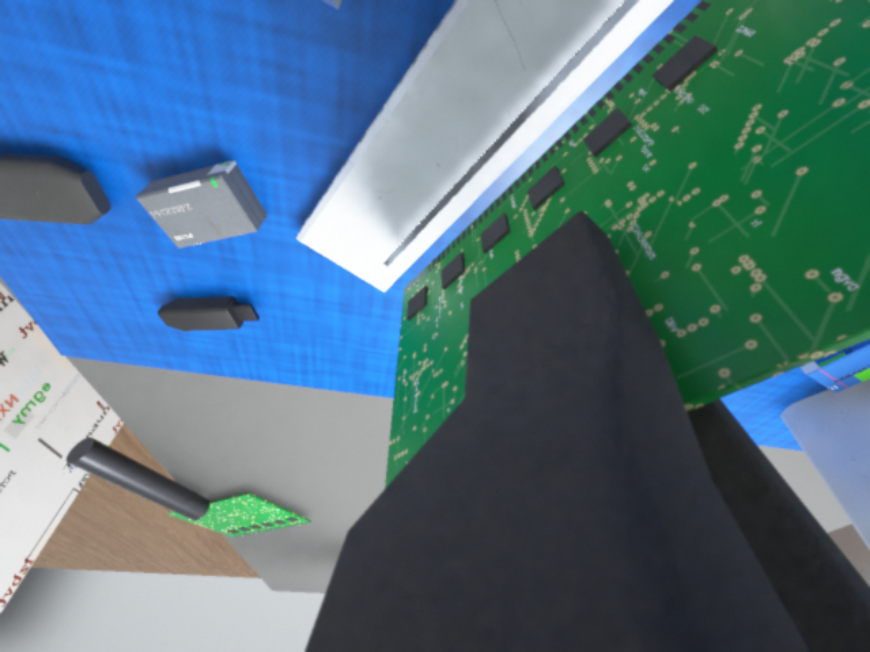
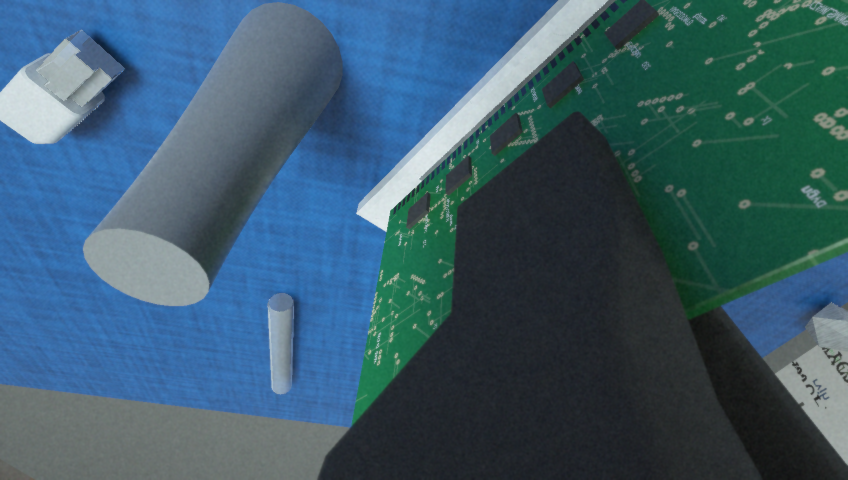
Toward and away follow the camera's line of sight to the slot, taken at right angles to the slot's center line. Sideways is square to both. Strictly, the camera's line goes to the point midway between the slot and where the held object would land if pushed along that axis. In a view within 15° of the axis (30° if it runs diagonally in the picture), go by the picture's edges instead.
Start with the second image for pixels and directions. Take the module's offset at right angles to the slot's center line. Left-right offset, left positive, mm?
8 mm

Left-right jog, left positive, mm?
-8 mm
